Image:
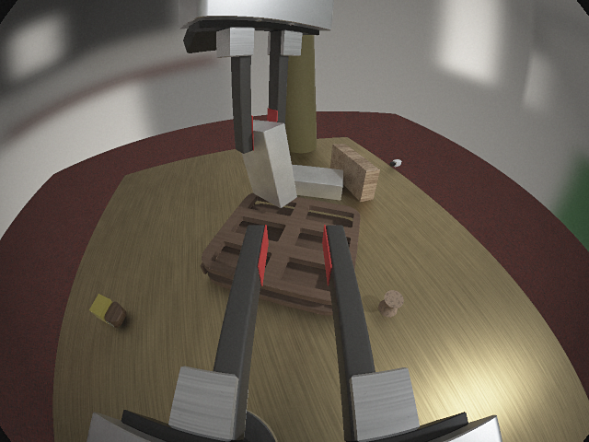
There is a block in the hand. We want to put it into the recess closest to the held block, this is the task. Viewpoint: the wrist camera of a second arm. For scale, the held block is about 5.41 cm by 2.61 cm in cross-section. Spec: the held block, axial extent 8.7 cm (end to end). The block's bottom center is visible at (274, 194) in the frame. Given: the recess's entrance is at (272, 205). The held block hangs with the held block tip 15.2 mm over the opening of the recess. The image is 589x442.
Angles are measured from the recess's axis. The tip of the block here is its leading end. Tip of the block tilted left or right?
Right
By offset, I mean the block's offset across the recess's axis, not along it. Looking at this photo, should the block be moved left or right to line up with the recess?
It should be moved left.
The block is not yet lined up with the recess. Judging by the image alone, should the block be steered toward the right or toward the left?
Toward the left
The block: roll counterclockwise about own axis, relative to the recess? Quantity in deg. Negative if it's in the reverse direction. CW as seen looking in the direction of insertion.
-30
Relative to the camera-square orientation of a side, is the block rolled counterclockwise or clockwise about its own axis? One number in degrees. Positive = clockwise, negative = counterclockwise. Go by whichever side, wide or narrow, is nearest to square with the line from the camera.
-32
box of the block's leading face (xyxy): [252, 183, 297, 208]
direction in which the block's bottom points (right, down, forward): [0.14, 0.74, 0.66]
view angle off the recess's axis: 54°
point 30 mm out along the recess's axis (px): (270, 184)
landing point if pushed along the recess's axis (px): (274, 205)
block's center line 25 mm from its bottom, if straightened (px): (273, 176)
